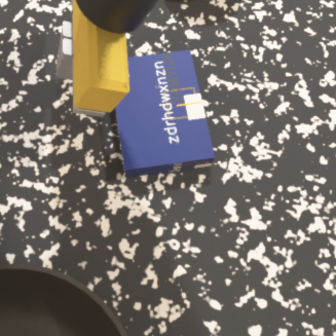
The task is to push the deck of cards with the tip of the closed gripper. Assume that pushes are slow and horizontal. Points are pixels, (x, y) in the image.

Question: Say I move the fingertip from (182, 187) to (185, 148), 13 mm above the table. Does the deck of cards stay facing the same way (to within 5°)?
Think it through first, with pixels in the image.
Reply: In the image, it goes mostly up.
The center of mass is at (158, 111).
The push's line passes right of the center of mass.
Pushing up, right of the center of mass, turns it counterclockwise.
Answer: No
